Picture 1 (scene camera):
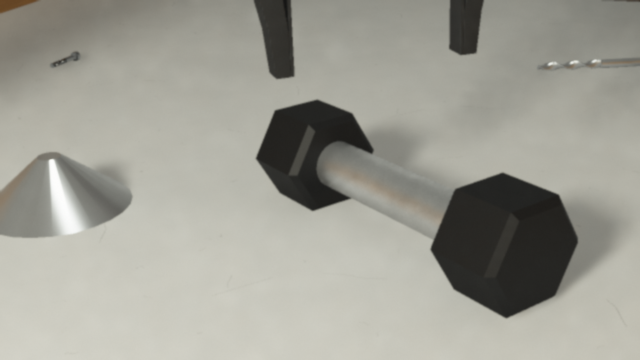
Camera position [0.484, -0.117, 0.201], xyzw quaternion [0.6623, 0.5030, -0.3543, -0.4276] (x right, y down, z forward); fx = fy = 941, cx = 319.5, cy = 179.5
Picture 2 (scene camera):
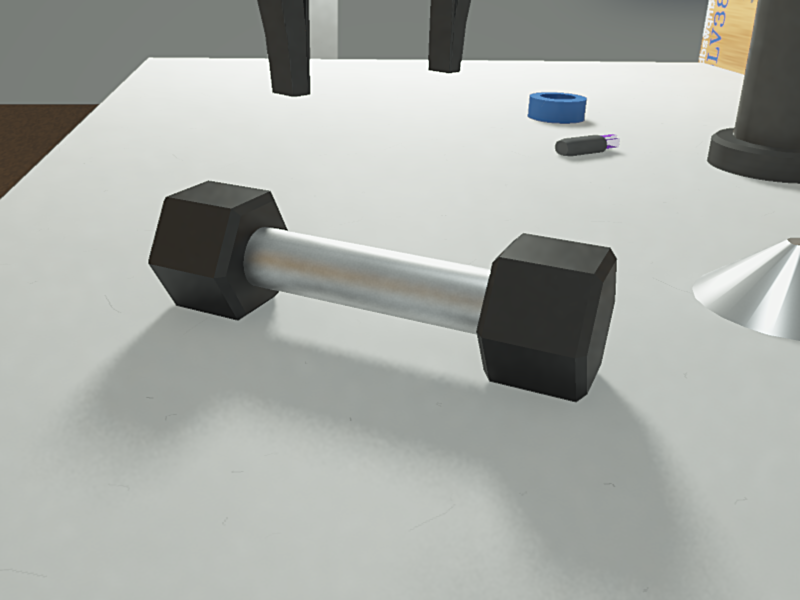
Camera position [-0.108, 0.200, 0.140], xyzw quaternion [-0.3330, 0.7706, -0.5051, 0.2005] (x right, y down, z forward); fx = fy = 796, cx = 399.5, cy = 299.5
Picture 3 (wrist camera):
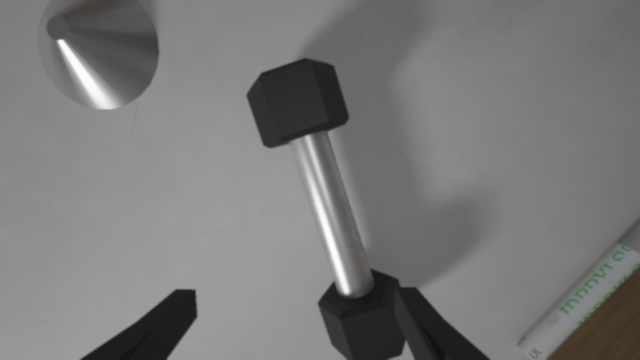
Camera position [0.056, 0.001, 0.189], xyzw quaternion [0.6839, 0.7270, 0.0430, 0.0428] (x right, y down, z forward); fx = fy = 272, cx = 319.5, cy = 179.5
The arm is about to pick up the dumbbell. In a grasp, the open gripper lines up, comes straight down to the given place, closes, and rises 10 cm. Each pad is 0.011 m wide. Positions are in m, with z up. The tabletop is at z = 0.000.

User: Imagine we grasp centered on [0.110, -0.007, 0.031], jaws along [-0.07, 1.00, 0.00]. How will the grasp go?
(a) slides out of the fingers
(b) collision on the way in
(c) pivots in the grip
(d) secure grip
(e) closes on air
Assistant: a
